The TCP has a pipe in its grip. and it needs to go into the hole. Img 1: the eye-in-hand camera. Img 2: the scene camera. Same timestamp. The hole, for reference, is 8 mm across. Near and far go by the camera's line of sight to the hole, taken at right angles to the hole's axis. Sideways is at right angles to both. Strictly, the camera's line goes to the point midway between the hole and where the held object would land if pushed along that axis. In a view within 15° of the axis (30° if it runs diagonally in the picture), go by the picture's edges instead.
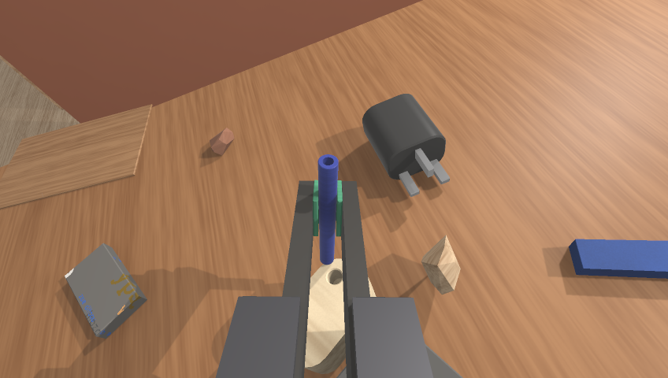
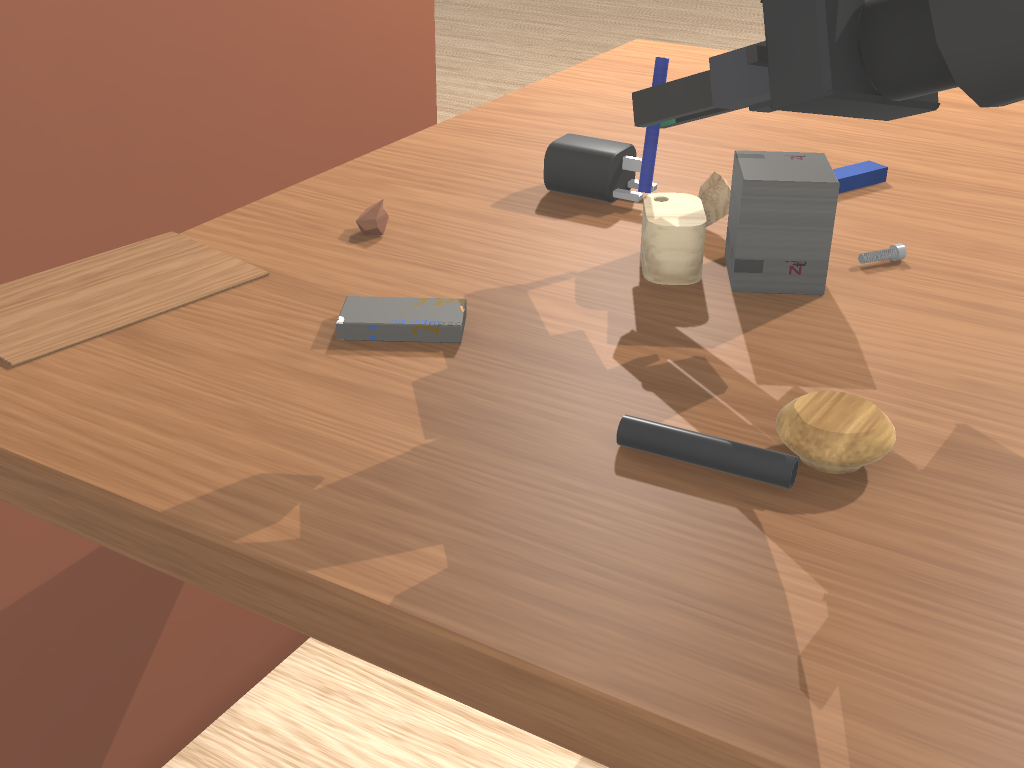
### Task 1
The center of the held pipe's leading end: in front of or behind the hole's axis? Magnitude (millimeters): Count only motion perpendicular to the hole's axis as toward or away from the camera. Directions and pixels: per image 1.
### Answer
10 mm behind
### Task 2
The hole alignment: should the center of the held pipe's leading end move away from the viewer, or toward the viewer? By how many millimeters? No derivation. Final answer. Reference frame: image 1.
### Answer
10 mm toward
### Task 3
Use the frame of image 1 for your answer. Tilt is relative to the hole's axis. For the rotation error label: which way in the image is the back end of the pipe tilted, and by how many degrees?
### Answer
Right, 15°
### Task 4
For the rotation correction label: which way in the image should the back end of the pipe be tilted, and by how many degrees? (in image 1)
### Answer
Left, 15°
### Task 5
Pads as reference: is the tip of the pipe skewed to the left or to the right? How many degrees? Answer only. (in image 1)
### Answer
0 deg
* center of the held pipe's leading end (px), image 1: [326, 258]
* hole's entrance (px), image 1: [334, 276]
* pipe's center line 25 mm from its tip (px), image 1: [327, 233]
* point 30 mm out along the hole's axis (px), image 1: [320, 254]
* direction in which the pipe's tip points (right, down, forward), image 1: [-0.03, 0.64, 0.77]
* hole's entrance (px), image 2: [660, 199]
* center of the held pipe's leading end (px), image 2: [644, 192]
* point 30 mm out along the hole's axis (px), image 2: [664, 147]
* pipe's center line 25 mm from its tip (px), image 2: [650, 147]
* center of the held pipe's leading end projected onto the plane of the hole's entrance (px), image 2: [644, 196]
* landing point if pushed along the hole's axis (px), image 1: [327, 260]
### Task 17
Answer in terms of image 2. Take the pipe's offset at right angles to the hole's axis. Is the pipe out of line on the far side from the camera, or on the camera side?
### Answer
On the far side from the camera, 4 mm.
